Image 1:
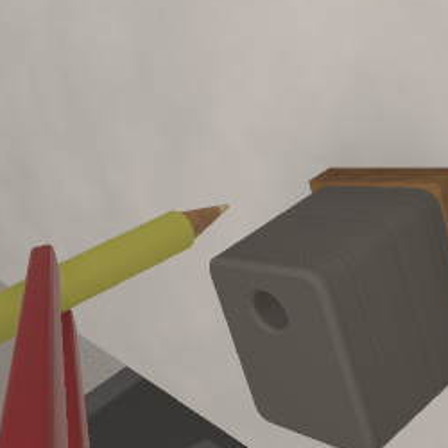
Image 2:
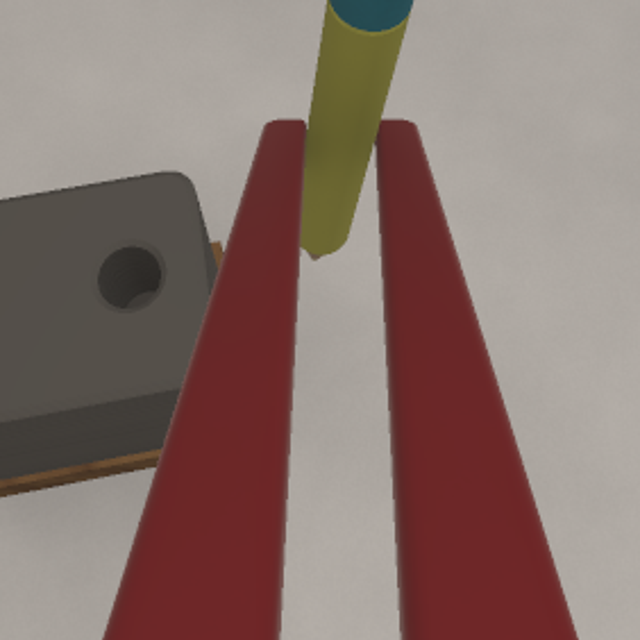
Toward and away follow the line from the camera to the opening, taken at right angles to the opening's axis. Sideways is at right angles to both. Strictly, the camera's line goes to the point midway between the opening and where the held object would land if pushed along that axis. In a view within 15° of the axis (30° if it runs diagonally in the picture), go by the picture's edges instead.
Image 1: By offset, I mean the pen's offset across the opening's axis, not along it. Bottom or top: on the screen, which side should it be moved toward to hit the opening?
bottom

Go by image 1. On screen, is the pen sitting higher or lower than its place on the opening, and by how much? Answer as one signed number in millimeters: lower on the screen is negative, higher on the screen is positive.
+29 mm

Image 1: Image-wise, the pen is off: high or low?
High

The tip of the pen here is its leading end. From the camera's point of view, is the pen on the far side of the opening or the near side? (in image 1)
The near side

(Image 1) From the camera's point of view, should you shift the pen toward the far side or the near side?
The far side

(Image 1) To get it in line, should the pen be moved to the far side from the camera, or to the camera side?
To the far side from the camera, 22 mm.

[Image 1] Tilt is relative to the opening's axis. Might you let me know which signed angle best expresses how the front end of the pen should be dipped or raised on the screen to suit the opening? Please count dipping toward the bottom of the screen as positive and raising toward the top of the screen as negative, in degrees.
-4°

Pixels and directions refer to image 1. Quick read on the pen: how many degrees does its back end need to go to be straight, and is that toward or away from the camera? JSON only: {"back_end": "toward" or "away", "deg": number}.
{"back_end": "away", "deg": 3}

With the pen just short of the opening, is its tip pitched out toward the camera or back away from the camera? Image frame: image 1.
Back away from the camera

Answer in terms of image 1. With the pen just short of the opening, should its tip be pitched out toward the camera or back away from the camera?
Out toward the camera
